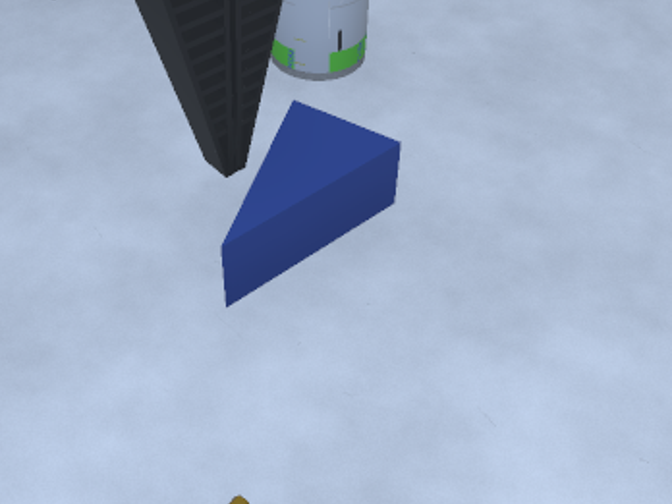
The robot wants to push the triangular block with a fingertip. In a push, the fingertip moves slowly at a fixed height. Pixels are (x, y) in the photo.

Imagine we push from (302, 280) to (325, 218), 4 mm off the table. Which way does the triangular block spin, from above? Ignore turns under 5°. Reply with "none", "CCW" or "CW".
none
